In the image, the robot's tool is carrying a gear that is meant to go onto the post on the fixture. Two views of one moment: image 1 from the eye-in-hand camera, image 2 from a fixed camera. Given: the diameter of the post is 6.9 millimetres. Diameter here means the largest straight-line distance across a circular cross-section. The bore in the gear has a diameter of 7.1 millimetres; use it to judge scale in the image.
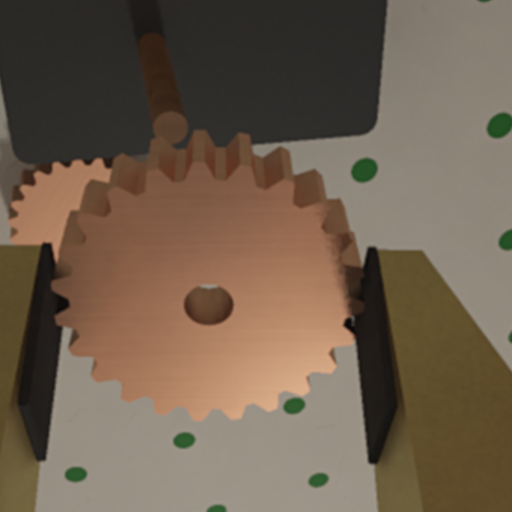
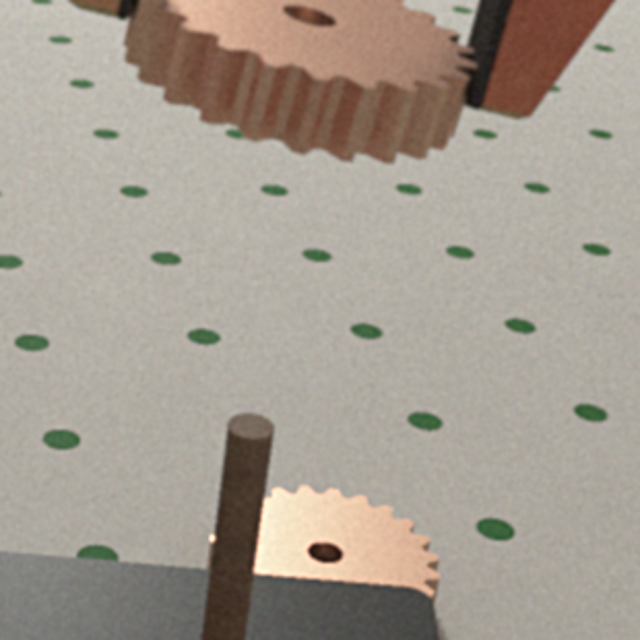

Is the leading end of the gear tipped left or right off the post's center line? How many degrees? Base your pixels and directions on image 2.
7.8° left
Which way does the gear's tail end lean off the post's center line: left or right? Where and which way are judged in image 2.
Right
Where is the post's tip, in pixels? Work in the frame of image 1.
(170, 128)
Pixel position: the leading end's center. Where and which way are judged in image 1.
(209, 268)
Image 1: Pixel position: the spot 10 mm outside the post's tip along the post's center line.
(175, 150)
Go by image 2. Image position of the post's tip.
(251, 425)
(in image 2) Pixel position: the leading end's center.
(289, 85)
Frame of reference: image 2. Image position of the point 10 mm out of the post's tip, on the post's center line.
(259, 365)
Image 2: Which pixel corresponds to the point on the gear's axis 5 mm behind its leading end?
(299, 49)
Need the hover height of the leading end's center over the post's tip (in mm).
52.4
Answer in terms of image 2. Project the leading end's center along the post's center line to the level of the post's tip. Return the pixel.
(245, 427)
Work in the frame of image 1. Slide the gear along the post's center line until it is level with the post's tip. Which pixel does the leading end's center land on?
(174, 124)
